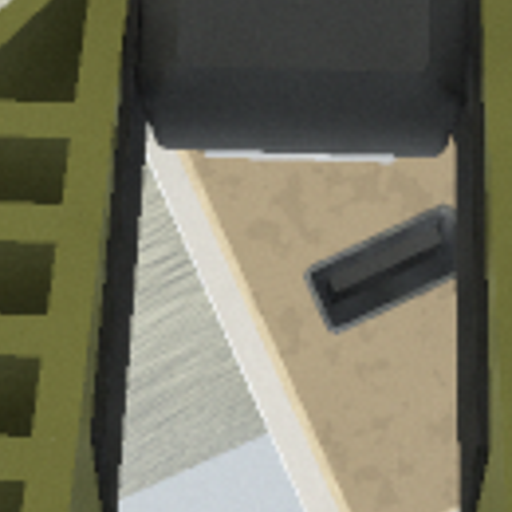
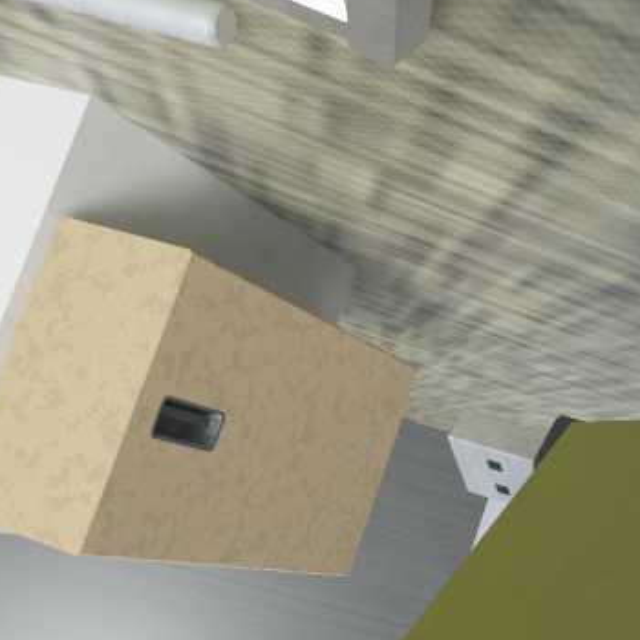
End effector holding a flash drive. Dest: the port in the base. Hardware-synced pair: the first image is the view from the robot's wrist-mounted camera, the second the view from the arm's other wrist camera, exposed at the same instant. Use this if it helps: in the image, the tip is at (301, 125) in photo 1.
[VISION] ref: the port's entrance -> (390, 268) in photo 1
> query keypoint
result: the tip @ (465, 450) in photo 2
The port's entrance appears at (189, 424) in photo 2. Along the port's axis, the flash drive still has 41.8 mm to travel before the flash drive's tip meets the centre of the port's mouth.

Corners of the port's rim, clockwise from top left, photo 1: (308, 273), (446, 208), (473, 263), (333, 329)
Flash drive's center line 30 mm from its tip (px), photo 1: (304, 25)
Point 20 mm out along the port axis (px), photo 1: (402, 238)
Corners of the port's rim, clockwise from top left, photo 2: (165, 398), (223, 416), (211, 448), (152, 434)
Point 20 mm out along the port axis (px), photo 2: (314, 464)
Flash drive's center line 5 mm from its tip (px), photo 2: (501, 461)
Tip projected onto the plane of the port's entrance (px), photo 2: (185, 366)
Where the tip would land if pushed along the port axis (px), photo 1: (298, 212)

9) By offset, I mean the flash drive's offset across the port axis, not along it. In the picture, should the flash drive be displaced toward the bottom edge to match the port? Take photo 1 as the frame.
Yes

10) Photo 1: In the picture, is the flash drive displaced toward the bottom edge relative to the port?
No

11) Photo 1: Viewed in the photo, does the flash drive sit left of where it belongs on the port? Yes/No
Yes

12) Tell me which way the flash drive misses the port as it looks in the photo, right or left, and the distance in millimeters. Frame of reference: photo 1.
Left, 7.4 millimeters

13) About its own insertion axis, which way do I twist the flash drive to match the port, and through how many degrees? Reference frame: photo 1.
Counterclockwise, through 26.7 degrees.

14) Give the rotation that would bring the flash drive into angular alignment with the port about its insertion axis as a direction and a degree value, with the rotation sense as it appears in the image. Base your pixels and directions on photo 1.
anticlockwise 26.7 deg
